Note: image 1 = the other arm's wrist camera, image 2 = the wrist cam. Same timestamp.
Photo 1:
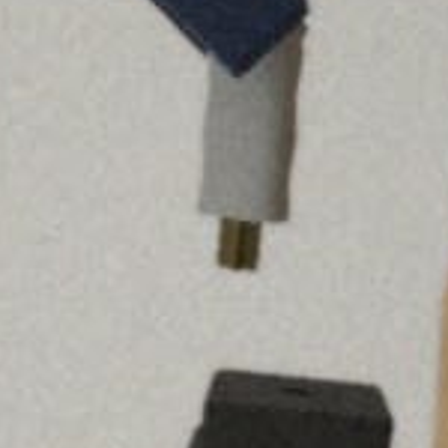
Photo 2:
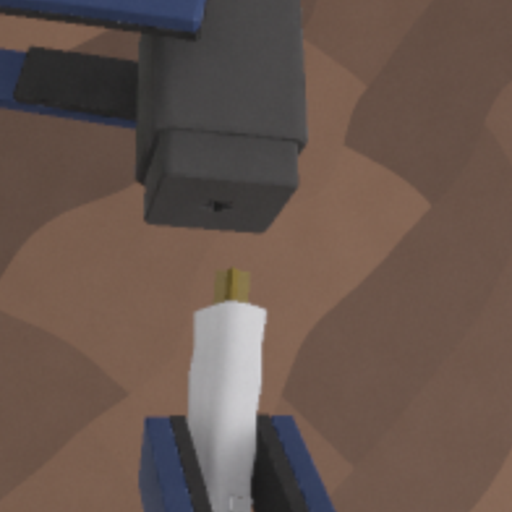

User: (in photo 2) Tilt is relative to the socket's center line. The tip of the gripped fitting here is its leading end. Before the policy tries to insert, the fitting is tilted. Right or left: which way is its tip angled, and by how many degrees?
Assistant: Right, 4 degrees
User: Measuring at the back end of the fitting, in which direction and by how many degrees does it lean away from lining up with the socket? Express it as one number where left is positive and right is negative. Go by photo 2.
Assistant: +4°
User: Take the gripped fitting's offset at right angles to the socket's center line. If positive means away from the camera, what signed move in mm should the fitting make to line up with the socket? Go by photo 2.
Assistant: +7.5 mm
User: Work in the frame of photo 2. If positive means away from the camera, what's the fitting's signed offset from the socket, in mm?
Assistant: -7.5 mm
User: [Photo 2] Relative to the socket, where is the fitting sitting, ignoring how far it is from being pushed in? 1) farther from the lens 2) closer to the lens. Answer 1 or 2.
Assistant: 2
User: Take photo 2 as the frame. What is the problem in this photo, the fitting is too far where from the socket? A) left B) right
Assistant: B
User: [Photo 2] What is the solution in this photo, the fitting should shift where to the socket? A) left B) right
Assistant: A
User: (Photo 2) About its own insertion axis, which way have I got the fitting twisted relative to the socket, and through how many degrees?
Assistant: Clockwise, through 24 degrees.
